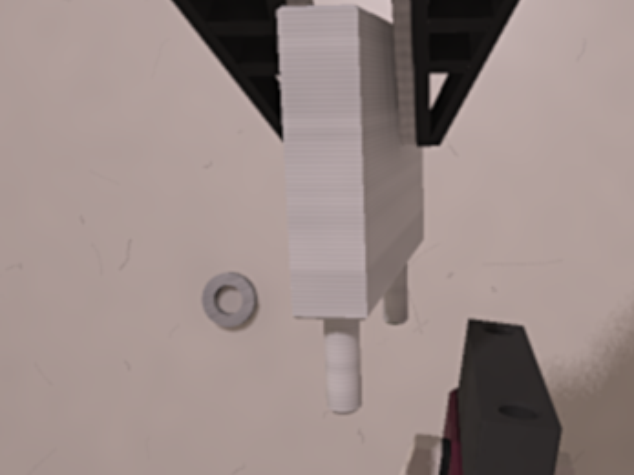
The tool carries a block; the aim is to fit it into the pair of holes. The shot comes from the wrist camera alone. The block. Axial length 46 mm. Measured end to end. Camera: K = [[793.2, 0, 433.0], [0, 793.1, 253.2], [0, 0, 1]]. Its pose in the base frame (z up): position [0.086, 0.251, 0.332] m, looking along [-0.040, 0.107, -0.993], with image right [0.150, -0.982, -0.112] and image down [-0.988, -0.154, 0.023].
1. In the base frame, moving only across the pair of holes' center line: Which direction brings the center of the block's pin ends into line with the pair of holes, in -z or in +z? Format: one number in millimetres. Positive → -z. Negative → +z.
11

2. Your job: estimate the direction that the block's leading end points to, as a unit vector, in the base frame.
[-0.97, -0.14, -0.18]

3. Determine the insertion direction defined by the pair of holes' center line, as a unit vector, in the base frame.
[-0.99, 0.00, -0.15]

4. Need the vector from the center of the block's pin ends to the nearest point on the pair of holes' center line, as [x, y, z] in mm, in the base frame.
[1.7, -18.7, -11.1]

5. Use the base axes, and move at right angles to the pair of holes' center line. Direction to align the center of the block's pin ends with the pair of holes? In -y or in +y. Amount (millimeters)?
-y, 19 mm

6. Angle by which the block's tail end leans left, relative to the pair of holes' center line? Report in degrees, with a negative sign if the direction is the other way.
8

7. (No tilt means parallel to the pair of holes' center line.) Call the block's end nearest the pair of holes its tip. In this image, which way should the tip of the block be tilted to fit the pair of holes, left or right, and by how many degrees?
Left, 8 degrees

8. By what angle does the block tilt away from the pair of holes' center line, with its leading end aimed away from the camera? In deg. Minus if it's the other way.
1

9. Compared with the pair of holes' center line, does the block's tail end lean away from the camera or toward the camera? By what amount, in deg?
Toward, 1°

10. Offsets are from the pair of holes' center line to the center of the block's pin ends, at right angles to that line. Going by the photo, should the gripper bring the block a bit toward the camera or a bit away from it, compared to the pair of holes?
A bit away from the camera, 10 mm.

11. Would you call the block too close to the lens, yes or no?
Yes

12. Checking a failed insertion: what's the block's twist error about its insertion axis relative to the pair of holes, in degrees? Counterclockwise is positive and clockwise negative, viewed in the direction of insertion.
-6°

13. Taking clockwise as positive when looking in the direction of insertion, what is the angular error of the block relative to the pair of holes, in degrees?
6°

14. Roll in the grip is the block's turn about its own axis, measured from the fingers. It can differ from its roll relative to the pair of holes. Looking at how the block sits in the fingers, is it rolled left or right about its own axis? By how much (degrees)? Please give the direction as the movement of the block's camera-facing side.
Left, 6°
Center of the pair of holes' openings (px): (506, 363)
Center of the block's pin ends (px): (374, 359)
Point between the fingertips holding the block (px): (364, 132)
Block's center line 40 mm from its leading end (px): (365, 72)
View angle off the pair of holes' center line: 72°
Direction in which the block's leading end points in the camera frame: [0.01, 0.98, 0.20]
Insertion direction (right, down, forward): [-0.13, 0.97, 0.19]
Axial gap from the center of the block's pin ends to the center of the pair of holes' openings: 1 mm
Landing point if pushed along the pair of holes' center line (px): (373, 366)
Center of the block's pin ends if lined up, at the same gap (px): (507, 357)
